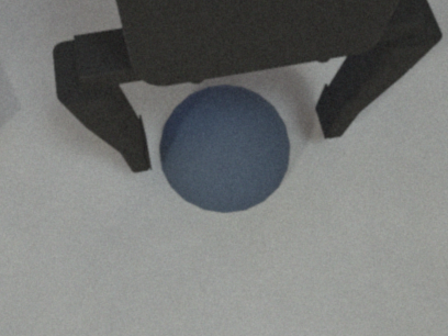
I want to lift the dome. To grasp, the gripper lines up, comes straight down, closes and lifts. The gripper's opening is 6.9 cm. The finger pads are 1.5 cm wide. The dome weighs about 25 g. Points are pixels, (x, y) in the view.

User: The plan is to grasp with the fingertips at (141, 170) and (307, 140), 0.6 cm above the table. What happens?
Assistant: It's held firmly, and lifts cleanly.
